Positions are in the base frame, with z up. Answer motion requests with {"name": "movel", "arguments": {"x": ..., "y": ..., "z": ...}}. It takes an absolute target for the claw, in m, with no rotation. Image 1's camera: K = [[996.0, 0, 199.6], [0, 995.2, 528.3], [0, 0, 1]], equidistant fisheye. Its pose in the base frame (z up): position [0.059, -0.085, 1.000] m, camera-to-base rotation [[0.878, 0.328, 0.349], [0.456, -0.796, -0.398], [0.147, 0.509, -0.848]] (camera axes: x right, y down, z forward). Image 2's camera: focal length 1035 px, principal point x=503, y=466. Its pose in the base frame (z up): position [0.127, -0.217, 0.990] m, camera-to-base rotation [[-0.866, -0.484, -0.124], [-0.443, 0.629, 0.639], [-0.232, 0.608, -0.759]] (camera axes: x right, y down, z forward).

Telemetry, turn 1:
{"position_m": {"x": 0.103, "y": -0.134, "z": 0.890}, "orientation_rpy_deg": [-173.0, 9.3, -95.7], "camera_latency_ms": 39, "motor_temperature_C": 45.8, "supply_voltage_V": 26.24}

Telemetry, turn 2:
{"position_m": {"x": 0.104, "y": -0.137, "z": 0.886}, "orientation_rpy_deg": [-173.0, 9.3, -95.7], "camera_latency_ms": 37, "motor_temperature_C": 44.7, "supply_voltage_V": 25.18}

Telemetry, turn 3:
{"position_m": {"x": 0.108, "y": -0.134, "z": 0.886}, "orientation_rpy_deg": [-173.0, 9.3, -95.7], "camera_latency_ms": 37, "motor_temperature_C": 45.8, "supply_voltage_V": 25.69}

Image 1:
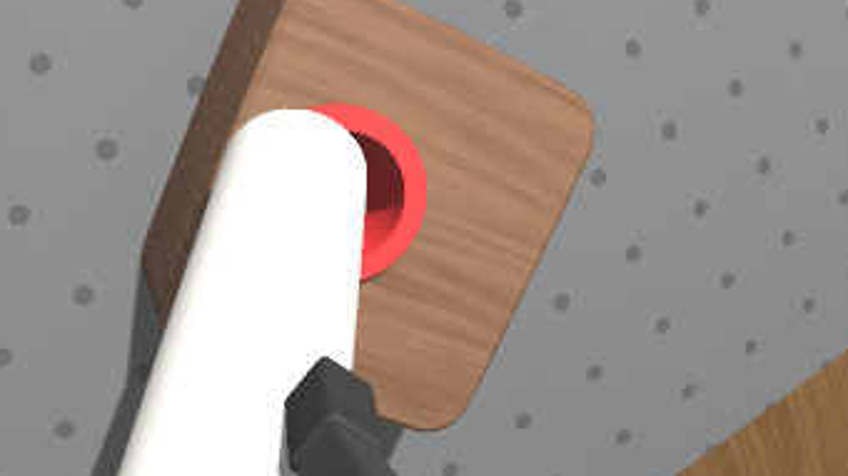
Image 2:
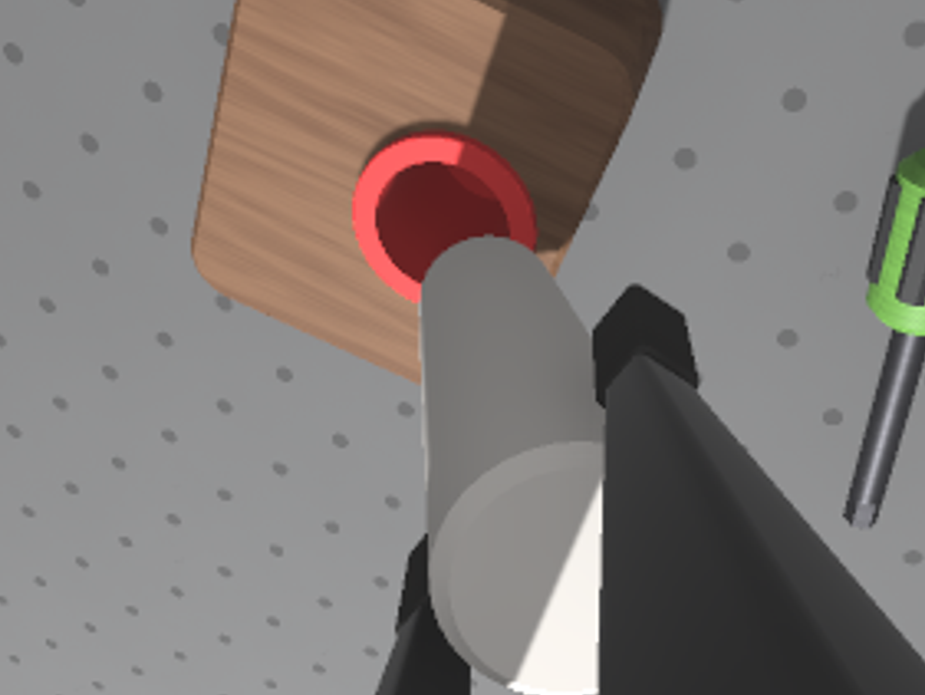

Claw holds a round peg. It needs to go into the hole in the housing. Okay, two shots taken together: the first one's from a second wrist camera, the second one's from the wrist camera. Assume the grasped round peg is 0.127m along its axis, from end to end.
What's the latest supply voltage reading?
25.69 V
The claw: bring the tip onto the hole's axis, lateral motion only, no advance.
{"name": "movel", "arguments": {"x": 0.125, "y": -0.136, "z": 0.886}}
